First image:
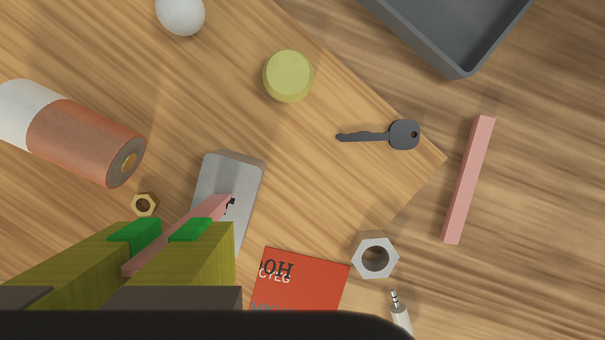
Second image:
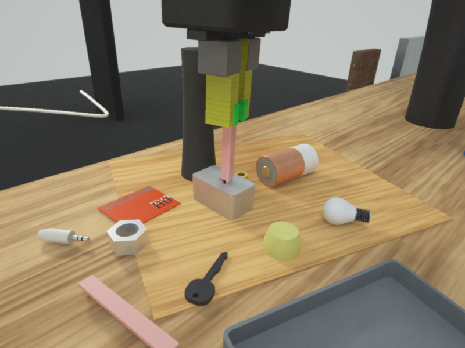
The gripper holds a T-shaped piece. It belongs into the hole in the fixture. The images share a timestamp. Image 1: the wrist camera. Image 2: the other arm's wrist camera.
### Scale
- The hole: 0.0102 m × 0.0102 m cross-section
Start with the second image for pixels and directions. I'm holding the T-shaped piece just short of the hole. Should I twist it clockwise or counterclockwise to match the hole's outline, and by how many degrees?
Clockwise, 17 degrees.
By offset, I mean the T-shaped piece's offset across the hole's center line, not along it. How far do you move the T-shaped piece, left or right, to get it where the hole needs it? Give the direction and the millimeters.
1.5 mm left
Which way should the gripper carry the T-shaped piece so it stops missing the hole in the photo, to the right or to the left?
It should carry it to the left.
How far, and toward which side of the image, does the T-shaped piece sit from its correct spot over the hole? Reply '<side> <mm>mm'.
right 1.5mm
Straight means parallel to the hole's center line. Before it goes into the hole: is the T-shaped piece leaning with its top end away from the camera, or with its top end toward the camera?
away
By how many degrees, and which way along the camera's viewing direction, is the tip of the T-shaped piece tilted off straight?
2° toward the camera
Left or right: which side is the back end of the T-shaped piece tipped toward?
Right
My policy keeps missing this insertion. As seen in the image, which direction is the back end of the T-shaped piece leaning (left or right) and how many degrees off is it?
Right, 2 degrees
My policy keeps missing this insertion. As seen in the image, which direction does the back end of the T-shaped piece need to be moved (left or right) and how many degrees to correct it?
Left, 2 degrees
